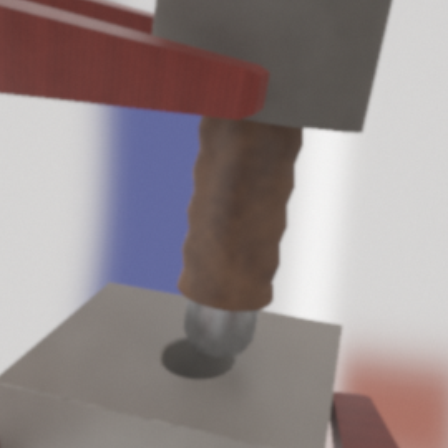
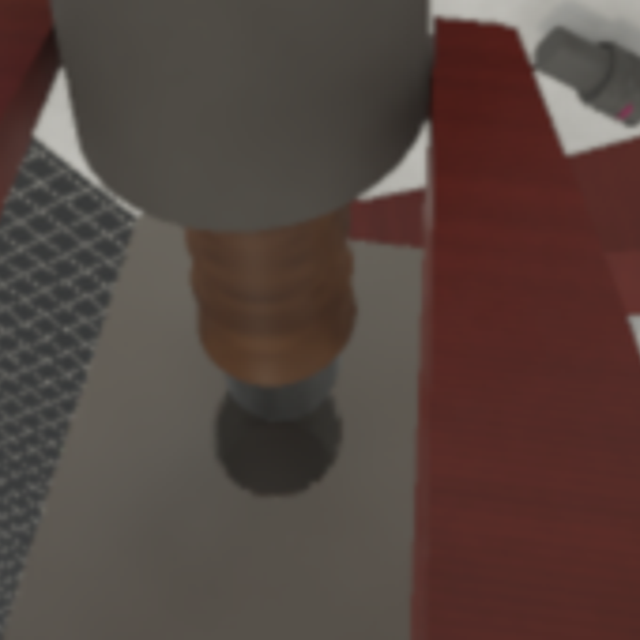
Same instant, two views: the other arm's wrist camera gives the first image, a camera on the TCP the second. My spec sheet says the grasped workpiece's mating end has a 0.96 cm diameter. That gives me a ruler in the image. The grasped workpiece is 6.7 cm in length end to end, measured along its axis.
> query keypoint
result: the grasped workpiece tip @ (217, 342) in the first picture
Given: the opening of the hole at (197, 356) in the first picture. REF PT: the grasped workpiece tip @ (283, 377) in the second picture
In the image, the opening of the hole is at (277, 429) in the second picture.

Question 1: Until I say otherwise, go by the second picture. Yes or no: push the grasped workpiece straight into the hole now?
No. Swing the grasped workpiece's tail end 4° to the right and 5° toward the viewer, pivoting on its leading end. Shift the grasped workpiece 0.5 mm to the left and 2.6 mm toward the viewer. Then slide it straight in.
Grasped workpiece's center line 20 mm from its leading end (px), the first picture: (240, 199)
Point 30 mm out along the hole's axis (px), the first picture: (208, 139)
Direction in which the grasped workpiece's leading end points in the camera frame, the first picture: [-0.15, 0.94, 0.30]
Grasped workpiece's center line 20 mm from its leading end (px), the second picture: (265, 198)
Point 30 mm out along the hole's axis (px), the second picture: (276, 177)
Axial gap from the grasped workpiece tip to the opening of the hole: 2.9 mm
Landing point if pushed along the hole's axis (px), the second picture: (283, 398)
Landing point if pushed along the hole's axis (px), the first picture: (215, 360)

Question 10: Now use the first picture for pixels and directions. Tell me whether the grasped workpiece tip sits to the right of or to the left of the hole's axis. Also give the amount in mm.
2.5 mm right

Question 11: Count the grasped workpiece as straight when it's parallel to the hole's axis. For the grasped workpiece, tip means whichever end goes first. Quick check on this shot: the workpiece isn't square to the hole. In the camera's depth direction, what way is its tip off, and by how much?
Toward the camera, 4°

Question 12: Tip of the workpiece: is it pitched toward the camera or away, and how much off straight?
Toward, 4°
